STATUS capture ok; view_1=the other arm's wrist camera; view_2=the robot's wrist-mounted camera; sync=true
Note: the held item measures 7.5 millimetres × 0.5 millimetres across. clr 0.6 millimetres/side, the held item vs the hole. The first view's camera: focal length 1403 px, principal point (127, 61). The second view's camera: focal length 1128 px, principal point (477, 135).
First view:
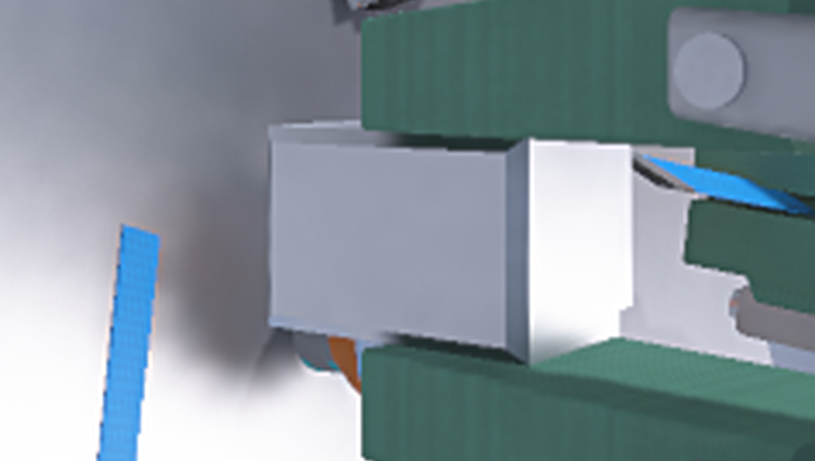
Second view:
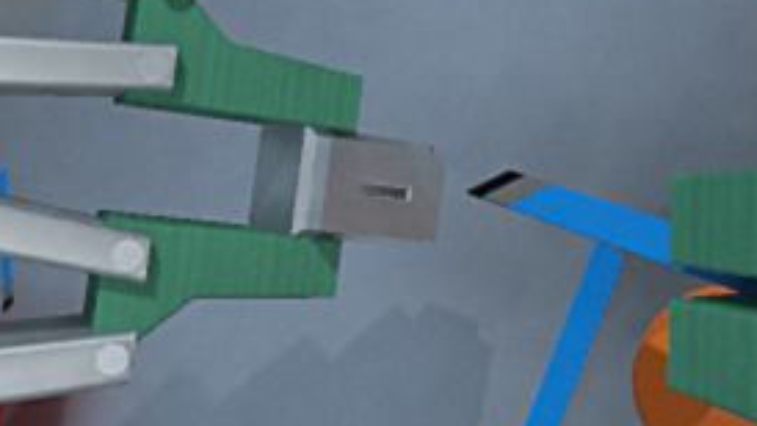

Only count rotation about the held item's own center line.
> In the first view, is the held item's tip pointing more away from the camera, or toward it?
toward
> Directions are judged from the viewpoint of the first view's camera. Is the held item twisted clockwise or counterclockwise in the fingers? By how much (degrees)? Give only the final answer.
22.9 degrees clockwise
